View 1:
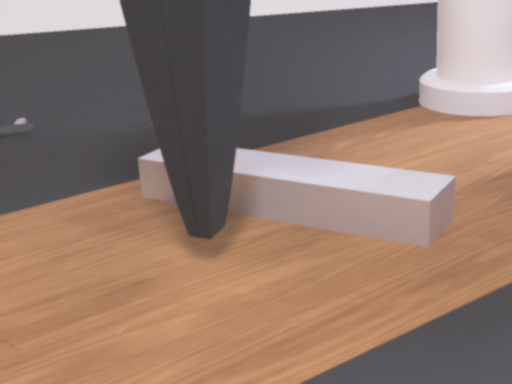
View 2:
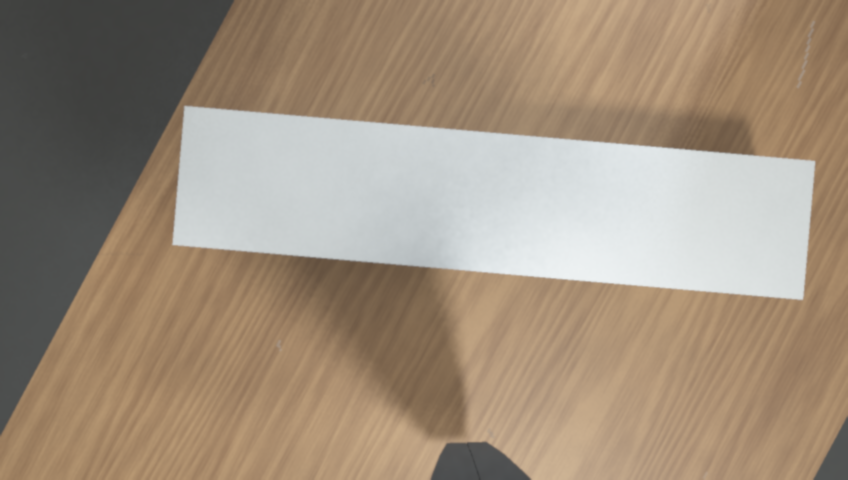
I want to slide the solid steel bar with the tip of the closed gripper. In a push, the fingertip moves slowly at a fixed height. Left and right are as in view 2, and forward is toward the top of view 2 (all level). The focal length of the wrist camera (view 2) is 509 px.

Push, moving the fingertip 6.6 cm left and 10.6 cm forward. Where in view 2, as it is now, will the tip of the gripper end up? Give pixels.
(228, 82)

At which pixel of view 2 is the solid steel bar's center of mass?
(488, 205)

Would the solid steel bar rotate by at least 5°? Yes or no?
Yes
